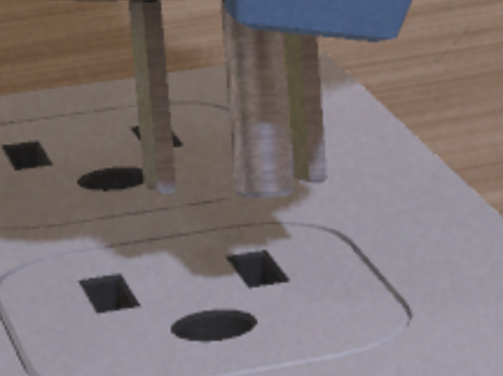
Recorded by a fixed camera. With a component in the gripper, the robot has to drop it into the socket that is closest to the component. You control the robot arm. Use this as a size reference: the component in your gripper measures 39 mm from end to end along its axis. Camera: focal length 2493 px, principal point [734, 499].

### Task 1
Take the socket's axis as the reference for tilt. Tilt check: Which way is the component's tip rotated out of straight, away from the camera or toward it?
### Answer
The tip is rotated 14° toward the camera.
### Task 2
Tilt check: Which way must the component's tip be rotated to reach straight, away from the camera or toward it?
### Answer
The tip must be rotated 14° away from the camera.
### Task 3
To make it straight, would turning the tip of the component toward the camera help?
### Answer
No
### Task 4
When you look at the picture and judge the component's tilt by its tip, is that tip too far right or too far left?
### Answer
The tip is too far left.
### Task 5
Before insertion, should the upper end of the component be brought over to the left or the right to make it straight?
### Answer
left
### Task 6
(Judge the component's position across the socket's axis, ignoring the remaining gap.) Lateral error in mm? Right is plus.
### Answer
5.2 mm
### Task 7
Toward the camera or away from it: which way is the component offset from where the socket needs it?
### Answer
Away
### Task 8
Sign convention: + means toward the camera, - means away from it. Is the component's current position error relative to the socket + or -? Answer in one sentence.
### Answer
The error is -.
